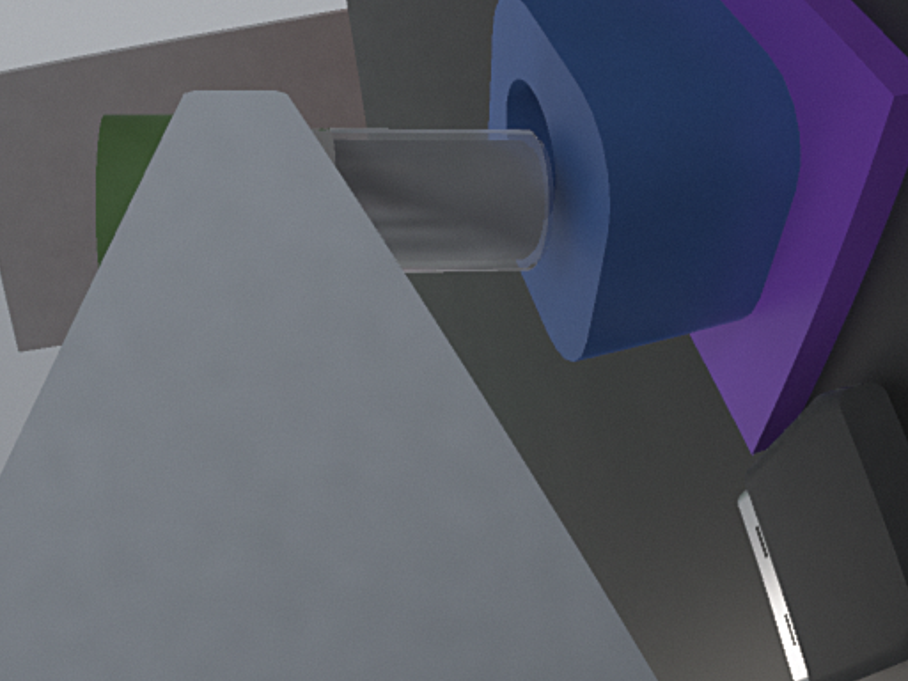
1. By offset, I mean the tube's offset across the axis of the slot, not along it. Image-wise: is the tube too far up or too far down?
Too far down
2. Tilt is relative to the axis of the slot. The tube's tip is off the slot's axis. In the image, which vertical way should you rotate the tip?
Up
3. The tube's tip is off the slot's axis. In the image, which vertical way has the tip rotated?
Down
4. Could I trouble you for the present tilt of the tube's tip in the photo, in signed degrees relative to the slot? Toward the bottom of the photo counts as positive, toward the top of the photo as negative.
+10.2°
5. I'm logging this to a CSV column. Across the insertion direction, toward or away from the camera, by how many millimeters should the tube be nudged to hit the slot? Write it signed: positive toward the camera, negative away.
-6.7
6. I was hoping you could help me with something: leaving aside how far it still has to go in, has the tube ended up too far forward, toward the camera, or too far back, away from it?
forward
